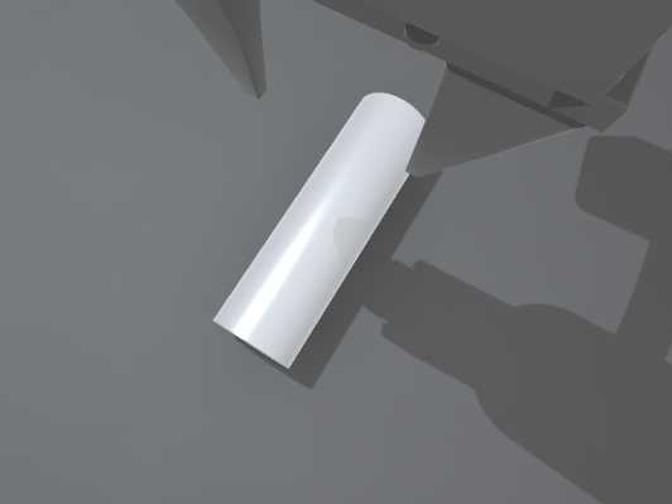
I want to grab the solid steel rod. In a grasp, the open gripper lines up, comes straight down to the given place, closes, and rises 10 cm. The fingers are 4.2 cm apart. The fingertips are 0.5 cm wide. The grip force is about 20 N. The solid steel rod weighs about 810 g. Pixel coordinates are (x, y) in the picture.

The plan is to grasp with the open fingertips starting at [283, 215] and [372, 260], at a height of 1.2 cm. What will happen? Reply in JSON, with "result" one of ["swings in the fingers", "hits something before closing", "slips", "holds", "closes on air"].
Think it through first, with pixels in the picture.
Way in: clear.
The fingers overlap it by 2.3 cm from their tips.
Width at the pads: 3.4 cm
Once gripped, the pads press on it head-on.
Weight: about 810 g
Center of mass: [326, 227], 0.3 cm horizontally from the middle of where it's gripped
The pads can hold that.
Answer: {"result": "holds"}
